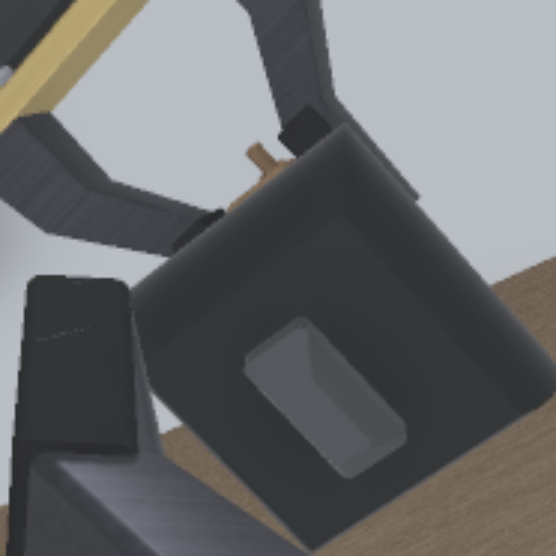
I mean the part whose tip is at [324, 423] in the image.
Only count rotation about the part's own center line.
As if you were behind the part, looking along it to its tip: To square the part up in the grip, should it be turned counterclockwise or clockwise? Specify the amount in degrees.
7° clockwise
